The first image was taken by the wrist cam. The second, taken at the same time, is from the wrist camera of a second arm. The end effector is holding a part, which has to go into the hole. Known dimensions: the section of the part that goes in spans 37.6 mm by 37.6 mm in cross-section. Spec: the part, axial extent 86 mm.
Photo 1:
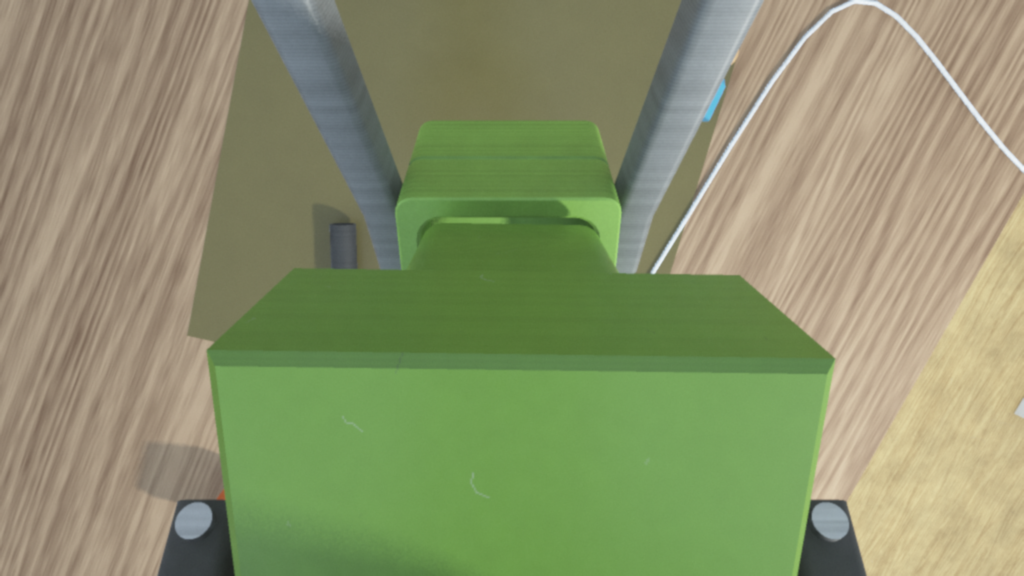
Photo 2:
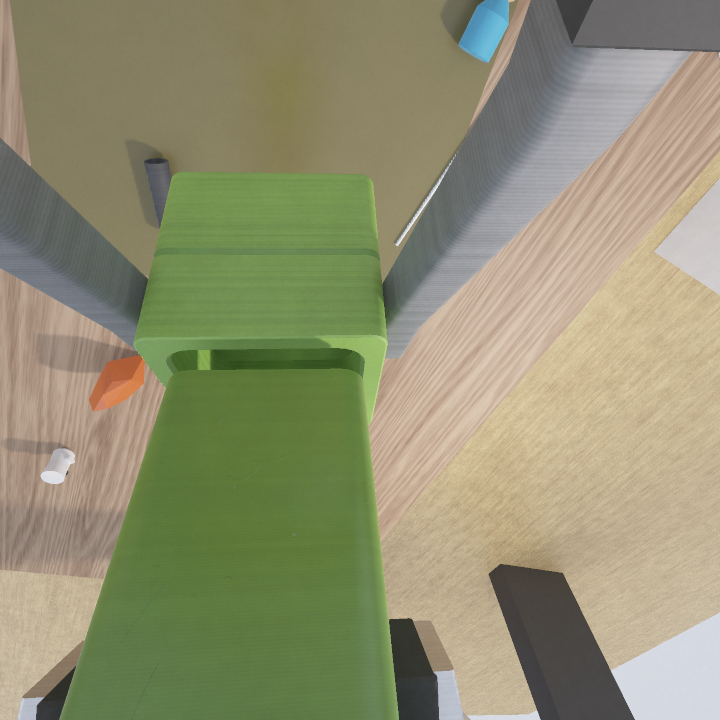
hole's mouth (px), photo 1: [508, 293]
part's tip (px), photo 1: [510, 309]
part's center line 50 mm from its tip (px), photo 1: [512, 425]
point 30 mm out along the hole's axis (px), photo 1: [507, 381]
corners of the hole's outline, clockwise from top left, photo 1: [418, 219], [598, 219], [587, 357], [430, 357]
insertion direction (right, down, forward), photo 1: [0.00, -0.56, 0.83]
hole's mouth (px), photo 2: [275, 392]
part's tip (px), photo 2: [273, 430]
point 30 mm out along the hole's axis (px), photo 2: [268, 529]
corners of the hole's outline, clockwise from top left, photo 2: [162, 352], [362, 349], [354, 420], [210, 424]
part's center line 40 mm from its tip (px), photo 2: [256, 643]
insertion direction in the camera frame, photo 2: [-0.05, -0.87, 0.48]
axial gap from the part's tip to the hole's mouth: 10.2 mm
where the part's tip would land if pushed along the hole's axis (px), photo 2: [275, 387]
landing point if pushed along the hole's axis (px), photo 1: [510, 283]
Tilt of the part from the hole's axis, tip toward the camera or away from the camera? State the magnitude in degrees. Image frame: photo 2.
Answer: away, 16°
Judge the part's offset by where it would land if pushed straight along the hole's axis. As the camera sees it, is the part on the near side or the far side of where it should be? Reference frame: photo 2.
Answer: the near side
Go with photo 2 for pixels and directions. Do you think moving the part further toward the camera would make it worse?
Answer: Yes
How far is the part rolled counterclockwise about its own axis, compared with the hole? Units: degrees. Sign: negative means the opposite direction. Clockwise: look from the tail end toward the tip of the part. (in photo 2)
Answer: -1
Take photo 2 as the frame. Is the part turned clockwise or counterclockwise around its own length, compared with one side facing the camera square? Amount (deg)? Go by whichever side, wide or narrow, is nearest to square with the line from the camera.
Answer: counterclockwise, 7°
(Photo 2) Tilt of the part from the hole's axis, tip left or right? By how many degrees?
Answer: right, 2°
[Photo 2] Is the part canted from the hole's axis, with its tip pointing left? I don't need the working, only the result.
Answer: no
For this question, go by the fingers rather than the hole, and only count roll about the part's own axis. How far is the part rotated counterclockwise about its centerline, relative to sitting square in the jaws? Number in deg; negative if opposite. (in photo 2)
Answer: -1
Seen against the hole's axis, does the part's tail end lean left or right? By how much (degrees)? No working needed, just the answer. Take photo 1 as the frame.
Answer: 0°
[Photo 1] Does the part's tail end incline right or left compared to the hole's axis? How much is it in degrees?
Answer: 0°
